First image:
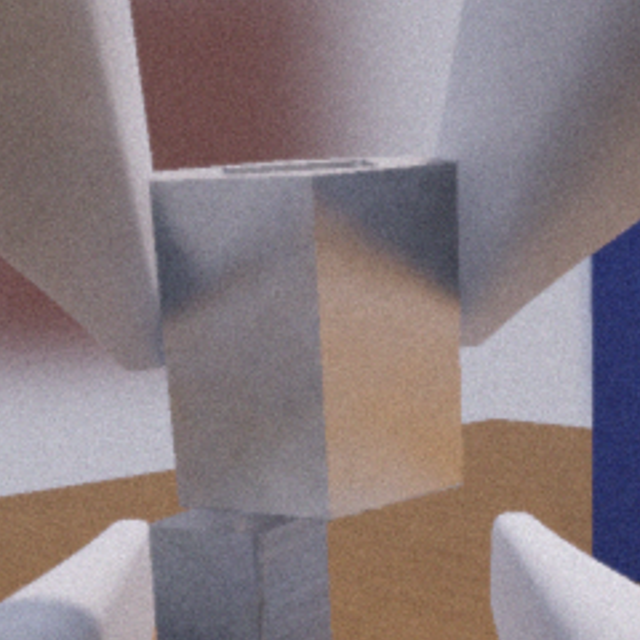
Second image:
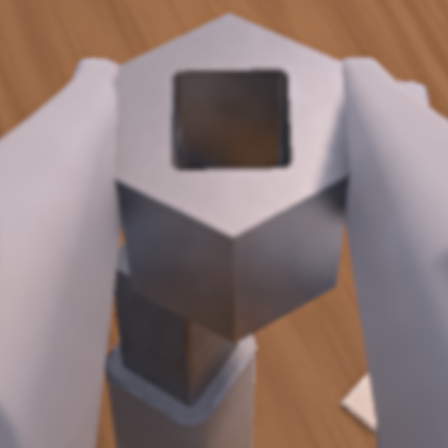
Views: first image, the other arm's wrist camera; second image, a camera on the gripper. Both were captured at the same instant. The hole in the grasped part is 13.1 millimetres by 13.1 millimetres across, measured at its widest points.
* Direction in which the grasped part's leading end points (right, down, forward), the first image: [0.05, 0.95, 0.31]
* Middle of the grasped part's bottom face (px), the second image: [233, 237]
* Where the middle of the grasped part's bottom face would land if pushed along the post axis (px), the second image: [233, 253]
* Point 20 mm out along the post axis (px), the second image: [171, 156]

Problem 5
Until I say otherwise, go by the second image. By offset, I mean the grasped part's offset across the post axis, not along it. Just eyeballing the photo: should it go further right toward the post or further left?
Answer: It should go further left.

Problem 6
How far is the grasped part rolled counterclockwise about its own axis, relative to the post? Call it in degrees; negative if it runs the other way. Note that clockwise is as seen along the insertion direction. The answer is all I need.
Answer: +34
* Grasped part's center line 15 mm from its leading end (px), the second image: [232, 177]
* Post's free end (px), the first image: [238, 516]
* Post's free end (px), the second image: [175, 251]
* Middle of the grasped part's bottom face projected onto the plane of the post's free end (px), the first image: [316, 511]
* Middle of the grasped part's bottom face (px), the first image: [314, 474]
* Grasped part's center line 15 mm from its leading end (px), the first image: [305, 315]

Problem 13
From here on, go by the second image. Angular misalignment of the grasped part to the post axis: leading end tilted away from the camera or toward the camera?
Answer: Away

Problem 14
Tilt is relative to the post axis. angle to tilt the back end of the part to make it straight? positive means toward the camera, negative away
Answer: -7°
